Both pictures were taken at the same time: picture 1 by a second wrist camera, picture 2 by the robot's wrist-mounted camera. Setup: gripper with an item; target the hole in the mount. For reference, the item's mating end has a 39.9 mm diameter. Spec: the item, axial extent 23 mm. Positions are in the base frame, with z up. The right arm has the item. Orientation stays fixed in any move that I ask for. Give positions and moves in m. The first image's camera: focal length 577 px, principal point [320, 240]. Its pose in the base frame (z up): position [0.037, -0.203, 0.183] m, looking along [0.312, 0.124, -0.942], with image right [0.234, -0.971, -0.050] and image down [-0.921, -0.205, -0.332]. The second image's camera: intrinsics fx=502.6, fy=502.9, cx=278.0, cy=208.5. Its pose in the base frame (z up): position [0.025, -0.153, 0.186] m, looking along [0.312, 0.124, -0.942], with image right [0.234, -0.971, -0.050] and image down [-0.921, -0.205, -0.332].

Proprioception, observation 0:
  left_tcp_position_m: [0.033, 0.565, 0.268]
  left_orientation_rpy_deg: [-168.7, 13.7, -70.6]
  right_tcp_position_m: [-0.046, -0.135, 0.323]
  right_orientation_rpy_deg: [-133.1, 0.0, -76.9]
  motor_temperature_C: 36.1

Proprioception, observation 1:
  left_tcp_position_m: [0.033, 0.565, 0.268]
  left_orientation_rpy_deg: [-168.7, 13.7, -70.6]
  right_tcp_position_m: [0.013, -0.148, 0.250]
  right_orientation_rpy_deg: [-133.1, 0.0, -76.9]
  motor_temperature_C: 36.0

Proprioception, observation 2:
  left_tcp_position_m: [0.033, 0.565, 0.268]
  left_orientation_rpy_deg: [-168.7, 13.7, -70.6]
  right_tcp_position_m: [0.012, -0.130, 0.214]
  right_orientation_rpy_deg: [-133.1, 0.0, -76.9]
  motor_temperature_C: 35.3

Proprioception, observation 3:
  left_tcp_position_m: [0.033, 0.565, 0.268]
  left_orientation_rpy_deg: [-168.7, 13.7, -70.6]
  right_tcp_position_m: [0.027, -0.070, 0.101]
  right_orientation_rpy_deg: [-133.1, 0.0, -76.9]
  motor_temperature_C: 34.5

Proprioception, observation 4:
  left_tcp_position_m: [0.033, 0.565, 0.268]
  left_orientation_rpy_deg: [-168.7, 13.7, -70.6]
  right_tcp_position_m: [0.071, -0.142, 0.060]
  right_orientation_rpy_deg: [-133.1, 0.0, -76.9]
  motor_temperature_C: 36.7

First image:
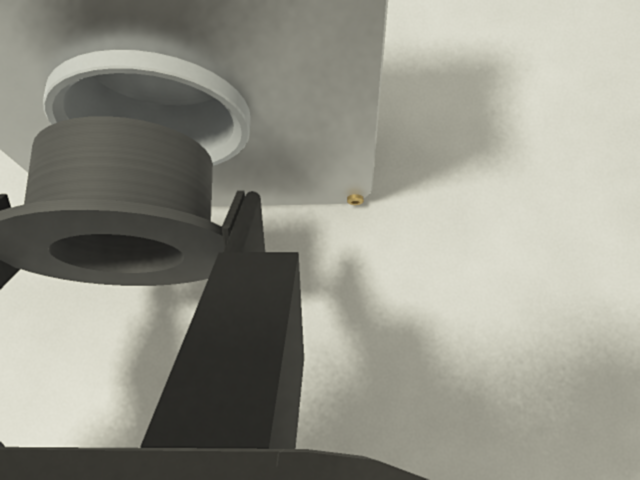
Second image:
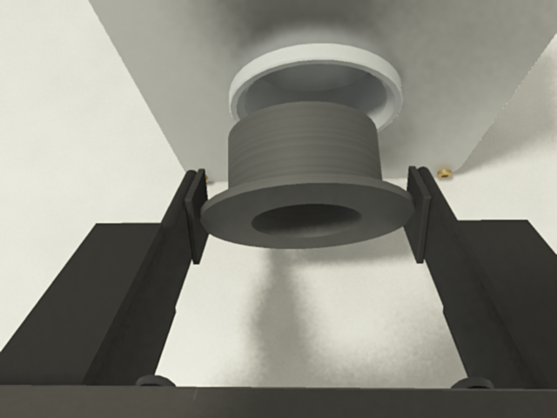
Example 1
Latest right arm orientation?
[-133.1, 0.0, -76.9]
